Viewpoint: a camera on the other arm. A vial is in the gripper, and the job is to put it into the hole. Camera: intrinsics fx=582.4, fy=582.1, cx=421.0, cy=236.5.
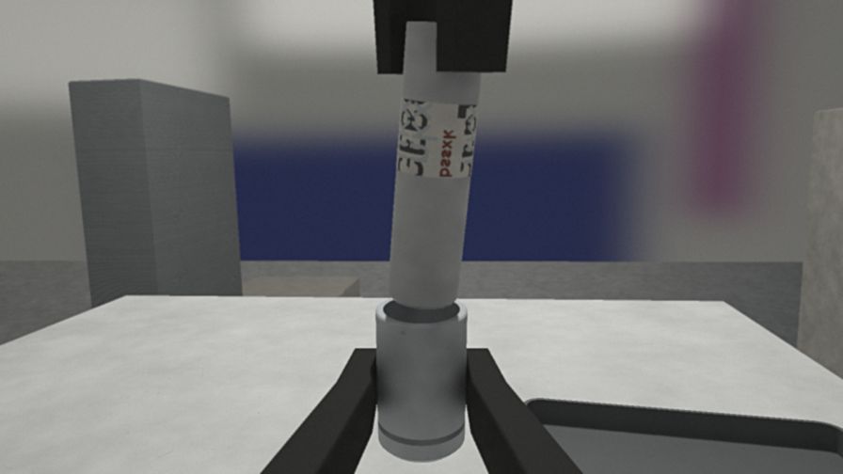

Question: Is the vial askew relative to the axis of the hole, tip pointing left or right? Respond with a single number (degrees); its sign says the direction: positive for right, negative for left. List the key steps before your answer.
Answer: Tip at [422, 296]
50 mm back along its center line: [441, 89]
If it were straight, that would be at [422, 88]
The difference has a component of 18.3 px right
At about 4.45 px/mm, that's 18.3 / 4.45 = 4.1 mm
Its rear end leans asin(4.1 / 50) = 5° that way, so its tip points left
Answer: -5
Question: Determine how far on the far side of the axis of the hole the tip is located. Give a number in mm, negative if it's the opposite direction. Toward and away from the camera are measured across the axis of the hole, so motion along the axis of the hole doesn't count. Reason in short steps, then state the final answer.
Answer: Tip at [422, 296], hole at [421, 308]
Gap along the axis ≈ 3.2 mm
Pushed straight in, it lands at [422, 308]
Its miss has a component of 0.1 px toward the camera
Scale that way ≈ 1.47 px/mm
Offset = 0.1 / 1.47 = 0.1 mm
Answer: -0.1
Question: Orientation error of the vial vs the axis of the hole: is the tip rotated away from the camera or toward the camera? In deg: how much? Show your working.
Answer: If it were straight, the vial would be seen about 70° from end-on
It's seen about 67° from end-on
Its rear end leans 70 - 67 = 3° toward the camera, so its tip points away from the camera
Answer: away, 3°
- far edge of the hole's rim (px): [421, 295]
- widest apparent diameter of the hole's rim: 77 px
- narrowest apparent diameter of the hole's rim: 28 px
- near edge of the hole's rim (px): [421, 323]
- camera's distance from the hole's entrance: 14.6 cm
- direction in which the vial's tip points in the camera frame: [-0.08, 0.95, 0.29]
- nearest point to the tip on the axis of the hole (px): [421, 296]
